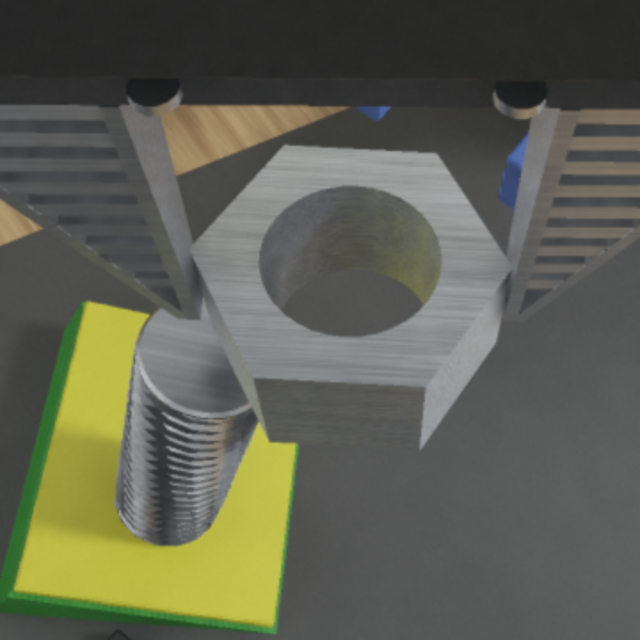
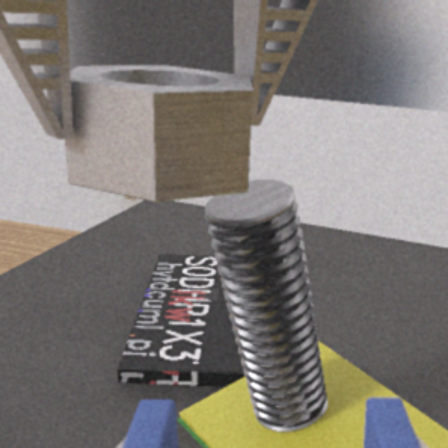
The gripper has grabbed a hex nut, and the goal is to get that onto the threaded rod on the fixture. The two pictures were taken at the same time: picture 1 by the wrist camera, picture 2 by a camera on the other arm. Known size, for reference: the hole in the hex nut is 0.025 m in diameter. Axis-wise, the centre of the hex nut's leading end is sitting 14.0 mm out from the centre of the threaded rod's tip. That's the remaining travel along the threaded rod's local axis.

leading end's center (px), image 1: (354, 335)
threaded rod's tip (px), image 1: (208, 352)
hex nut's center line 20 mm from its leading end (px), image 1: (350, 260)
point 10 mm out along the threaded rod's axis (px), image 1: (217, 321)
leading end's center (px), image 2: (162, 176)
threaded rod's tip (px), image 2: (249, 198)
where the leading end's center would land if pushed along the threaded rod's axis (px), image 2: (178, 231)
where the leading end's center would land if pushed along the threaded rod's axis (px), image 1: (332, 376)
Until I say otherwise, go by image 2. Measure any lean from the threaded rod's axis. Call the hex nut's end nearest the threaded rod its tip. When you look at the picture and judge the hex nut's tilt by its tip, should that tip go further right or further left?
The tip should go further right.
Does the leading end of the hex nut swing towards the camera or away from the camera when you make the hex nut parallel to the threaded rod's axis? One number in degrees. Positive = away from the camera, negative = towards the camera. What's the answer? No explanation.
8
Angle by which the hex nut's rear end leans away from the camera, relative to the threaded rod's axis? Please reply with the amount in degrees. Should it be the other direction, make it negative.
8
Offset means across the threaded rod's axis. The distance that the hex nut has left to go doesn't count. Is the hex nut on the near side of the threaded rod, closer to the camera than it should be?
Yes
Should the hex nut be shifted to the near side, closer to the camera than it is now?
No
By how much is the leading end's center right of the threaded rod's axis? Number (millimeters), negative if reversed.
-19
